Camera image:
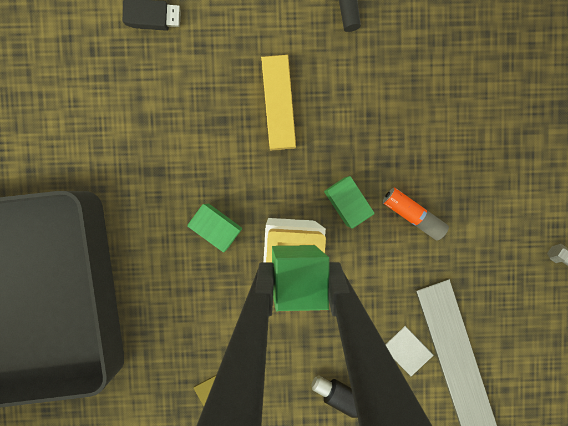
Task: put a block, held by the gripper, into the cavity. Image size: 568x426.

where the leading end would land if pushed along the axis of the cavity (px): (290, 253)
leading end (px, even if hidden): (293, 266)

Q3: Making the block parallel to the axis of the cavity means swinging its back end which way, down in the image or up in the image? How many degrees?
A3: 0 degrees

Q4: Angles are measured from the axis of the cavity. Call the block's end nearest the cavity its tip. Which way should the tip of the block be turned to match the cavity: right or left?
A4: Right

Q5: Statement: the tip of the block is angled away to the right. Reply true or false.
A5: false

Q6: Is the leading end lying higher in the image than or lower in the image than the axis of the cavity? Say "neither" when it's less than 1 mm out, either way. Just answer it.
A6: higher

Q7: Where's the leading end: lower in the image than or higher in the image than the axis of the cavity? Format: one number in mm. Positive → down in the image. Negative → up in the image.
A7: -4
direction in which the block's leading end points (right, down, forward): [-0.08, -0.06, 0.99]
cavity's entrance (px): (295, 261)
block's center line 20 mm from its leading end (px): (298, 276)

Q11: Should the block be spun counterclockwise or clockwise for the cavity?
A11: Clockwise

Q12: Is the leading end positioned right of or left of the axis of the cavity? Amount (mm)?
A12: 3 mm left

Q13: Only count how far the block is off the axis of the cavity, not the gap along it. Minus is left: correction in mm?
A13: 3 mm
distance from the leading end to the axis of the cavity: 5 mm
